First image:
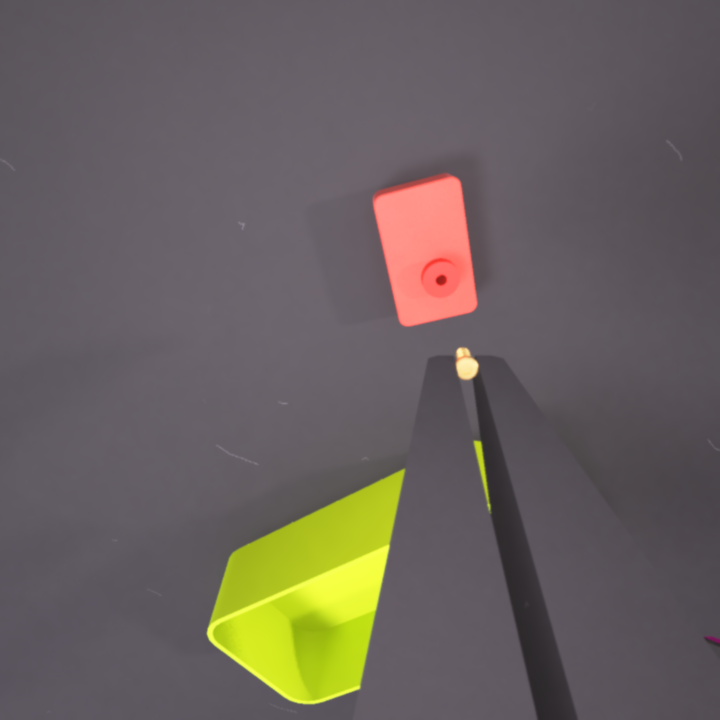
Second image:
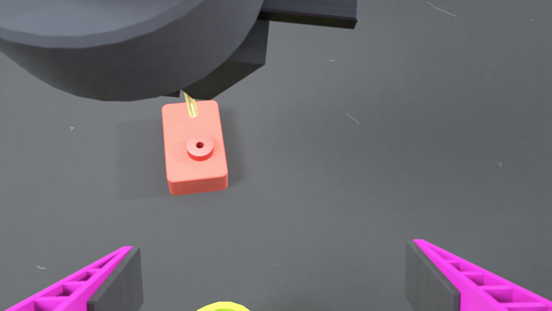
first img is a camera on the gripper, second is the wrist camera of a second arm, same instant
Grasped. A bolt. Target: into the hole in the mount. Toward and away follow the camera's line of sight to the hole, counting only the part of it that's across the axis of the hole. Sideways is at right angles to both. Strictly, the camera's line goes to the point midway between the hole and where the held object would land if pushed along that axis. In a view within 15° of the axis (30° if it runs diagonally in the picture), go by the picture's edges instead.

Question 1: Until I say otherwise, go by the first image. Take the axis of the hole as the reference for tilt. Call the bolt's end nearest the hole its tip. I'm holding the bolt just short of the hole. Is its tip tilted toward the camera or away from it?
Away from the camera.
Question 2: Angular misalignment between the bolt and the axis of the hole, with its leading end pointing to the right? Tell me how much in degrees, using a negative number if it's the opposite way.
+2
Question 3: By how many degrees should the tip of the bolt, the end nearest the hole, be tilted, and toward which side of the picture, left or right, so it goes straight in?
2° to the left
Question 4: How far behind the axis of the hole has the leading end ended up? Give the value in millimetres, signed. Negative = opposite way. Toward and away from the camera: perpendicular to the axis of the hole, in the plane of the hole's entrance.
+10.3
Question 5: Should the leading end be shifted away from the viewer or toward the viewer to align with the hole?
toward
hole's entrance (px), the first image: [441, 280]
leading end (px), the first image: [462, 353]
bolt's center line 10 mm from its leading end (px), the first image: [464, 361]
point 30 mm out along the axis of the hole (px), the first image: [456, 309]
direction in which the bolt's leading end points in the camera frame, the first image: [0.17, -0.24, 0.96]
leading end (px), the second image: [194, 115]
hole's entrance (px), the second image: [199, 145]
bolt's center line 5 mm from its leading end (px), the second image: [191, 106]
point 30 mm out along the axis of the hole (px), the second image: [196, 108]
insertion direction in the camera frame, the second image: [-0.07, 0.55, 0.83]
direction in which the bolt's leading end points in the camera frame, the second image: [0.09, 0.73, 0.68]
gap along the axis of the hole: 39.0 mm
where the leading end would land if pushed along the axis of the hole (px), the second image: [199, 162]
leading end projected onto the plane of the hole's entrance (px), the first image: [442, 308]
